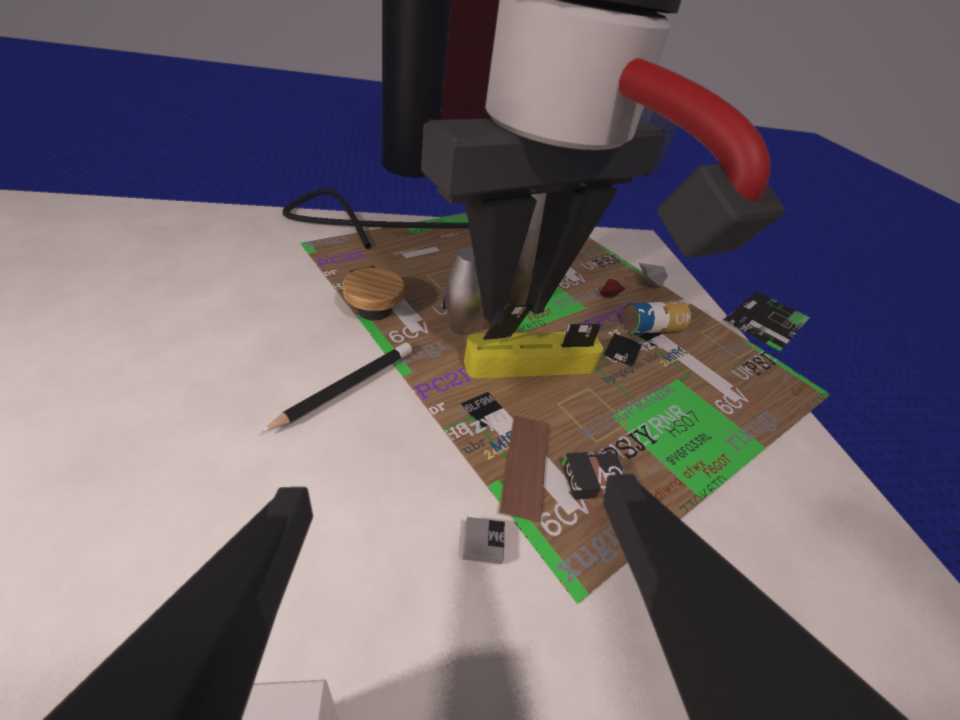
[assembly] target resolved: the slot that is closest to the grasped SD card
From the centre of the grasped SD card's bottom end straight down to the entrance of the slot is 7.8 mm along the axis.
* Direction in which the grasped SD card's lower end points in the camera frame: [-0.43, 0.61, 0.67]
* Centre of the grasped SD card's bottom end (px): (497, 337)
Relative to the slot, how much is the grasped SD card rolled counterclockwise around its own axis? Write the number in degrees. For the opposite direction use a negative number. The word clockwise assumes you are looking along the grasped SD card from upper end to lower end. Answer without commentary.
20.0
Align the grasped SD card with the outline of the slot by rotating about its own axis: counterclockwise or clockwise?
Clockwise
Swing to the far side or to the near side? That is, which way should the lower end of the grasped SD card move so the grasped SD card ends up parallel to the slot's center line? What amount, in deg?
2.1 degrees to the near side
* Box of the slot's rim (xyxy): [476, 344, 513, 349]
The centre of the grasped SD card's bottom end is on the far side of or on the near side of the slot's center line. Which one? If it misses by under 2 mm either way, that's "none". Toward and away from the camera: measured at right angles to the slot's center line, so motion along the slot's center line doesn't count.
none
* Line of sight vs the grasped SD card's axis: 51.5 degrees
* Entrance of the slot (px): (495, 347)
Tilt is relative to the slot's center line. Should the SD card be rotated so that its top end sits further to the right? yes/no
no
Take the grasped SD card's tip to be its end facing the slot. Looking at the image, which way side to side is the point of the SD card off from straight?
Left
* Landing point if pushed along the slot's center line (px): (495, 346)
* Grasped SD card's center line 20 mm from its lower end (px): (510, 318)
